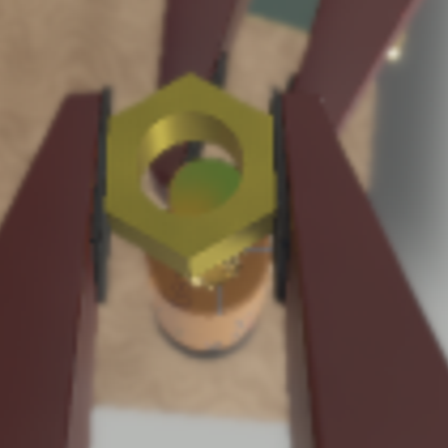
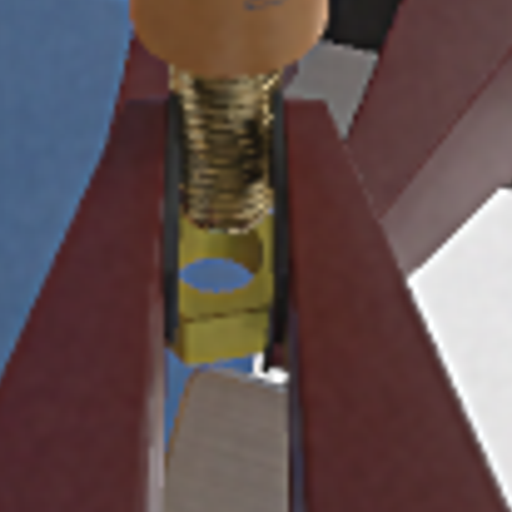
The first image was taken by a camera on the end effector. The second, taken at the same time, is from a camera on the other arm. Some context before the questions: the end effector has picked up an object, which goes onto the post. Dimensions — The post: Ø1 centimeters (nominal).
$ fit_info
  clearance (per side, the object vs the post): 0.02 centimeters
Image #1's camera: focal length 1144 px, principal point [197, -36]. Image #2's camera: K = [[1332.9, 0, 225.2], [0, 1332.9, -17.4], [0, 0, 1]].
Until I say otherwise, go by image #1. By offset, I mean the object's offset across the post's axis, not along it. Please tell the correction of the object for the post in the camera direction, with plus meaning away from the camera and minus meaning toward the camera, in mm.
+4 mm
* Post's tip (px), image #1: [209, 195]
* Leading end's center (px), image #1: [192, 189]
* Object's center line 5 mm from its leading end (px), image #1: [191, 173]
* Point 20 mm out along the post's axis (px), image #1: [211, 134]
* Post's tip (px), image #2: [223, 196]
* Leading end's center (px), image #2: [215, 251]
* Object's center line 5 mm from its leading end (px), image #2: [214, 278]
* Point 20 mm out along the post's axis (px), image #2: [221, 315]
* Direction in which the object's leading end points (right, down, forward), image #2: [0.03, -0.74, -0.67]
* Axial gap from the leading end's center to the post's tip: 14 mm
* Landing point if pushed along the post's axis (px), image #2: [217, 163]
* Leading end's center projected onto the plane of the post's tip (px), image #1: [192, 228]
